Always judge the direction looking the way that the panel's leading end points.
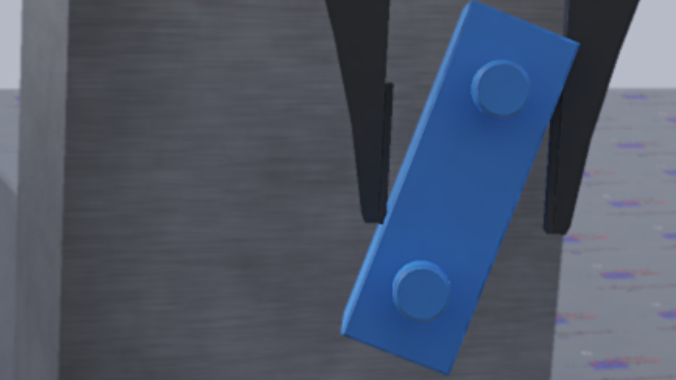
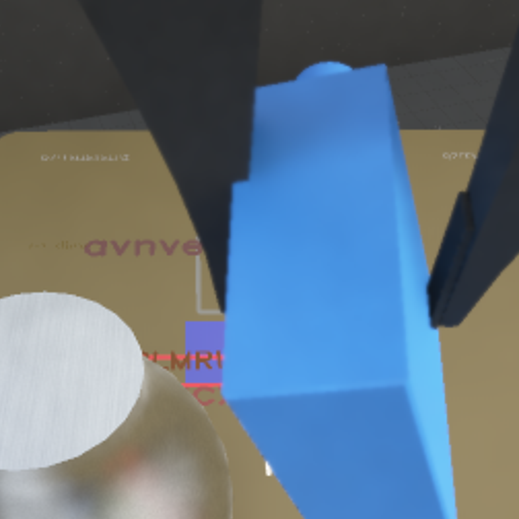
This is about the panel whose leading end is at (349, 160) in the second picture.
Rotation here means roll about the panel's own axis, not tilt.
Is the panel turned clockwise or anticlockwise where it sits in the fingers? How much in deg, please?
18 degrees anticlockwise

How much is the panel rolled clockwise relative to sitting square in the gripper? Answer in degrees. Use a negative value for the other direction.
-18
